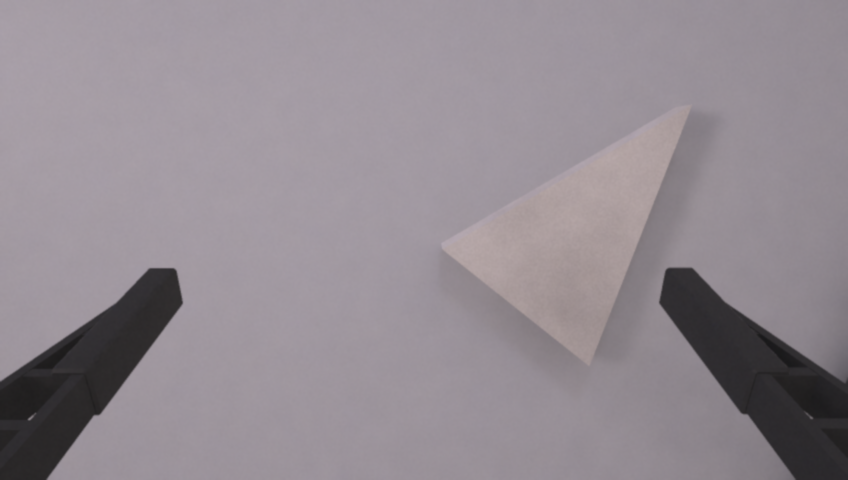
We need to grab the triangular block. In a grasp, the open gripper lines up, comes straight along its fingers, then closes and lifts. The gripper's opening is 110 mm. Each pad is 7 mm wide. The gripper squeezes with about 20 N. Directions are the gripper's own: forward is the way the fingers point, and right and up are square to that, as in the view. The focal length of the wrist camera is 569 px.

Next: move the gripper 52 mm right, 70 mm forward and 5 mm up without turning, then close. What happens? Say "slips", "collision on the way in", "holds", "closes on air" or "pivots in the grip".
slips
